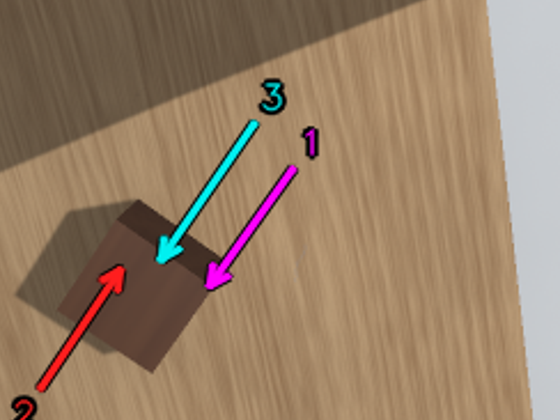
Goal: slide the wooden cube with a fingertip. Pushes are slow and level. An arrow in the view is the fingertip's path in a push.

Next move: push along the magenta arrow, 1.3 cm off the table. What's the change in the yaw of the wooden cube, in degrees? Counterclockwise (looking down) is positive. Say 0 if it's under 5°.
-32
